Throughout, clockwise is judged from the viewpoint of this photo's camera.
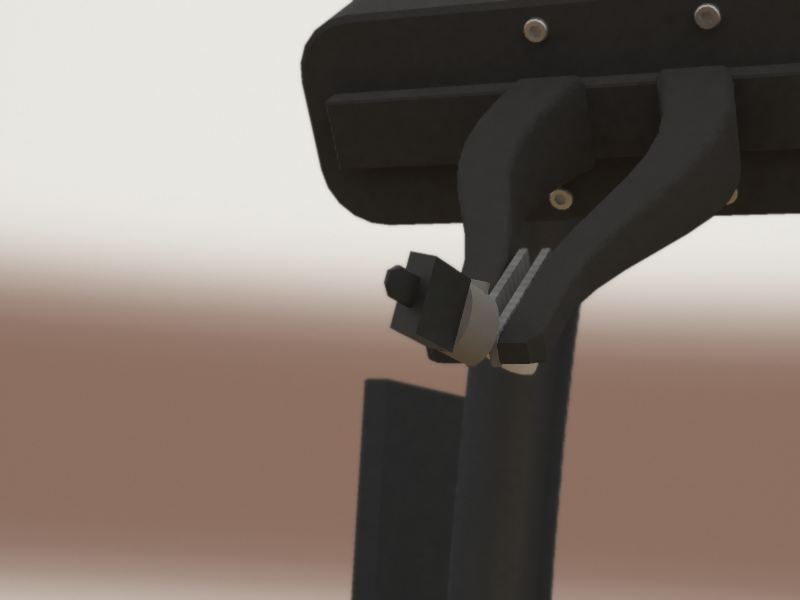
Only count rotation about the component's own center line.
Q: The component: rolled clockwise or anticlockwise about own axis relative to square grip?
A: Clockwise
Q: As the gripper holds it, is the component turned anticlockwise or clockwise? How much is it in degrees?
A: Clockwise, 11°
